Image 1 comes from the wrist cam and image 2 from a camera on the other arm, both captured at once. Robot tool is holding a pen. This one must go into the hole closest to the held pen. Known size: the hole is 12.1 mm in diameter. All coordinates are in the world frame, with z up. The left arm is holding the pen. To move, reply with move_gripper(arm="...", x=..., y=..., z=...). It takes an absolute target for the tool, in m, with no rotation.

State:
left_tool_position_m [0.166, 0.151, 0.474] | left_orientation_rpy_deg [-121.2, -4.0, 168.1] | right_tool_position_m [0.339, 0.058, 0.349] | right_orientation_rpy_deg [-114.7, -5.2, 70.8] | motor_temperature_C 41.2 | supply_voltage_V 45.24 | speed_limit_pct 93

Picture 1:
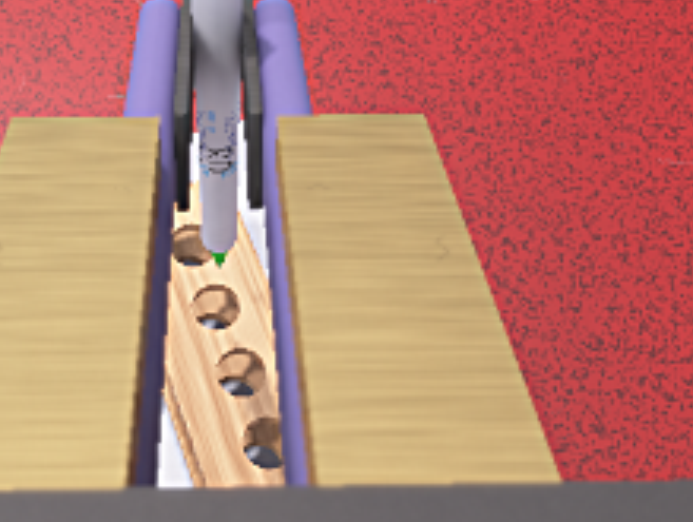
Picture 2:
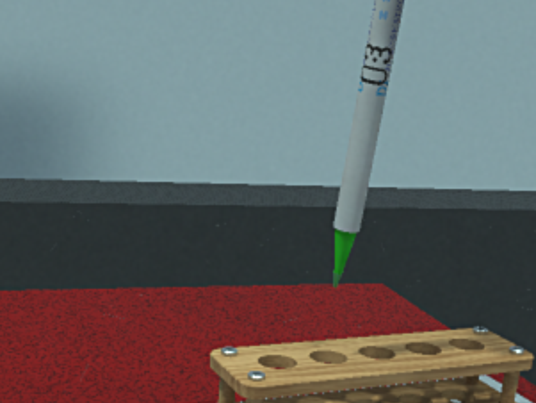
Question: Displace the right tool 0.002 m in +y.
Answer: move_gripper(arm="right", x=0.339, y=0.060, z=0.349)
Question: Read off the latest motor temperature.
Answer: 41.2 C
